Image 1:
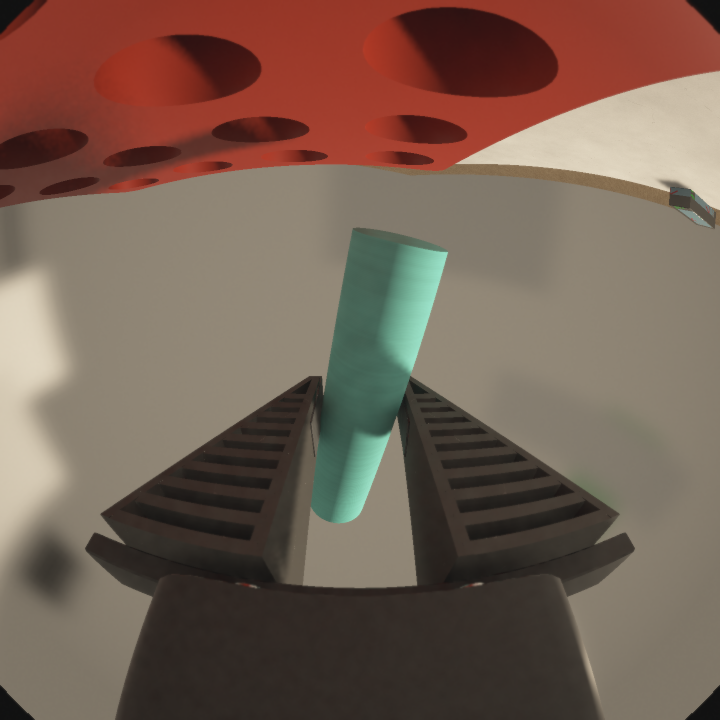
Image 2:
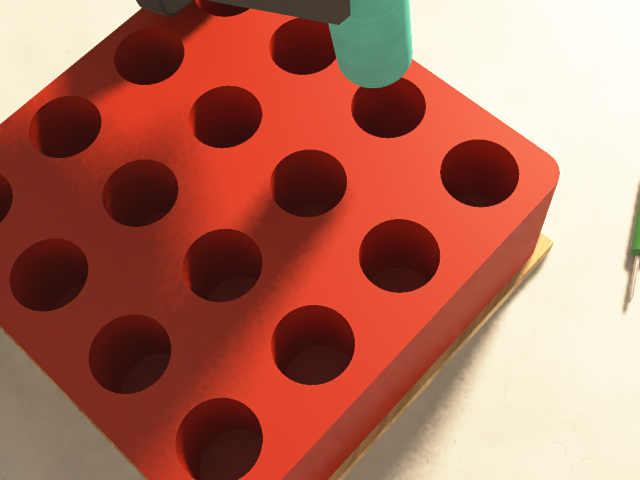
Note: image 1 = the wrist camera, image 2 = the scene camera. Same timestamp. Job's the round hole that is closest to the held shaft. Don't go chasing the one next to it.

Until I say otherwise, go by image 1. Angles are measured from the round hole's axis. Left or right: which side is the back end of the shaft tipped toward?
Left
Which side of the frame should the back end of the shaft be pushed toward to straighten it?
Right
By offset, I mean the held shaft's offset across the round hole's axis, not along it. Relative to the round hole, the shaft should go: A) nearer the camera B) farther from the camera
B
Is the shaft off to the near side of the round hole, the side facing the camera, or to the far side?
near
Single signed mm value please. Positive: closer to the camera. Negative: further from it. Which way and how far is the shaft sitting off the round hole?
4
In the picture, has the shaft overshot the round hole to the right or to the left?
It has overshot to the left.
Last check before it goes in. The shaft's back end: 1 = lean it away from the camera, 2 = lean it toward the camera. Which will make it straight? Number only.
2
